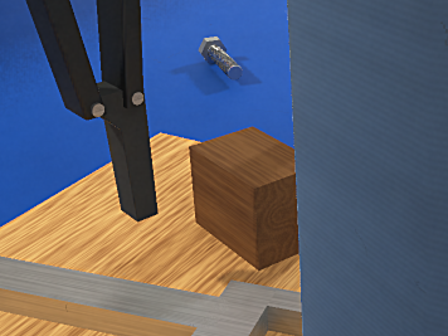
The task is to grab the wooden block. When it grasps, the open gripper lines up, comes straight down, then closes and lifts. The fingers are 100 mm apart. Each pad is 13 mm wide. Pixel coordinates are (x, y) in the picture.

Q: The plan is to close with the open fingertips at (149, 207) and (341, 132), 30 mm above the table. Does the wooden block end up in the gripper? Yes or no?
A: Yes
